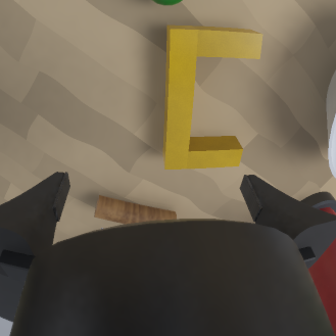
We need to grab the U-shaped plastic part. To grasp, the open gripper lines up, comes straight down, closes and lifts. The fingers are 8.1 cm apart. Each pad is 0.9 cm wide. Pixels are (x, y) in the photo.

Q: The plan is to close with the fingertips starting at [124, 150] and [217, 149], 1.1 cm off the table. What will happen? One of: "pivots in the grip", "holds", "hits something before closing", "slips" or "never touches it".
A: hits something before closing
